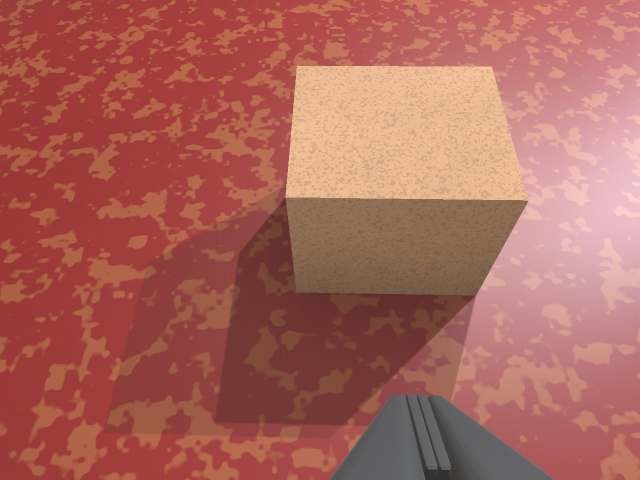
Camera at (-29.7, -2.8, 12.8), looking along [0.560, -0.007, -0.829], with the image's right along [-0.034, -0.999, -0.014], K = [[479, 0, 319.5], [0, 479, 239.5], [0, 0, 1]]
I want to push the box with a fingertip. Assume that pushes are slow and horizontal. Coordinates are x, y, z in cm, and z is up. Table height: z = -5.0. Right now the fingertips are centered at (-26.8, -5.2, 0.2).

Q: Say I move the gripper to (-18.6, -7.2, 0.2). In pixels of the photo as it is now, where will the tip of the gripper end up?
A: (439, 176)

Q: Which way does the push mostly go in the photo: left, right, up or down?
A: up

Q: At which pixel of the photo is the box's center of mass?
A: (389, 184)

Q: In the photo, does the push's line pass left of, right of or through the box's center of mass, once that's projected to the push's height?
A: Right of it

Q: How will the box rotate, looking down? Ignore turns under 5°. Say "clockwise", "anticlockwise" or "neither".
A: anticlockwise

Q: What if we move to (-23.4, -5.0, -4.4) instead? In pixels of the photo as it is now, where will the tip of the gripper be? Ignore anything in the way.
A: (377, 359)

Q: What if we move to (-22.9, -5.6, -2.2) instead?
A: (401, 319)

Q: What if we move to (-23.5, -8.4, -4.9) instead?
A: (467, 362)

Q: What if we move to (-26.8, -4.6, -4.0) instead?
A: (377, 455)

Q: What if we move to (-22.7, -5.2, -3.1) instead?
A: (384, 325)

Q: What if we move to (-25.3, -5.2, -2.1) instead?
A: (396, 390)

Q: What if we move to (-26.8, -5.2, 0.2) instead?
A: (414, 423)
